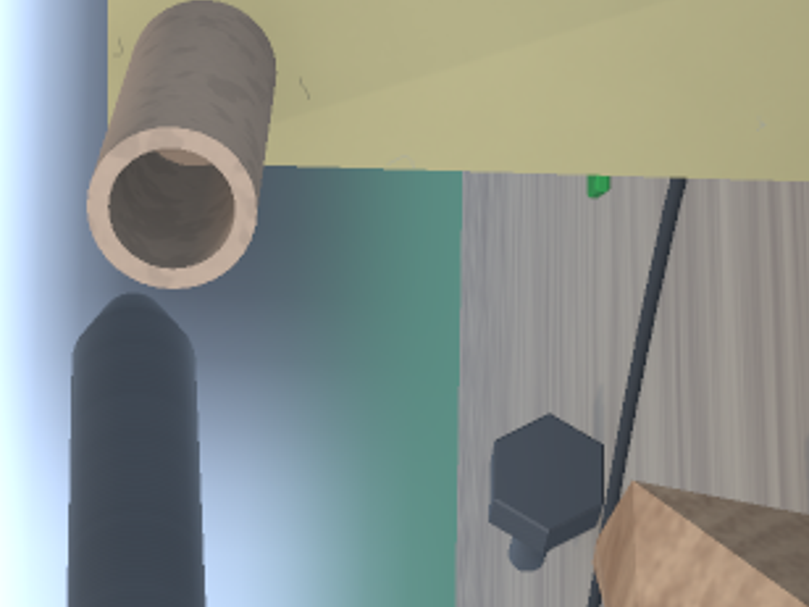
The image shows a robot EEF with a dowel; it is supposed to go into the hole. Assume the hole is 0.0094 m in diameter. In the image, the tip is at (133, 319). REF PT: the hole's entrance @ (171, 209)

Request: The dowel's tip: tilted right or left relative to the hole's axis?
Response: Left
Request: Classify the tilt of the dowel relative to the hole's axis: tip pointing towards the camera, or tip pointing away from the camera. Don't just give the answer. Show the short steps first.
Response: Tip at (133, 319)
20 mm back along its center line: (135, 522)
If it were straight, that would be at (100, 452)
The difference has a component of 65.3 px away from the camera
At about 16.15 px/mm, that's 65.3 / 16.15 = 4.0 mm
Its back end leans asin(4.0 / 20) = 12° that way, so its tip points towards the camera
=> Towards
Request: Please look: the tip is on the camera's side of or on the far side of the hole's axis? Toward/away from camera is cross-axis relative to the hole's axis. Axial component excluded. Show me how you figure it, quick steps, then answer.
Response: Tip at (133, 319), hole at (171, 209)
Gap along the axis ≈ 31.7 mm
Pushed straight in, it lands at (172, 159)
Its miss has a component of 48.2 px towards the camera
Scale that way ≈ 12.92 px/mm
Offset = 48.2 / 12.92 = 3.7 mm
=> Camera's side
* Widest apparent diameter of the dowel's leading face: 63 px
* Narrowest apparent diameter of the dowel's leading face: 52 px
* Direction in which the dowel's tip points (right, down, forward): [-0.02, -0.60, 0.80]
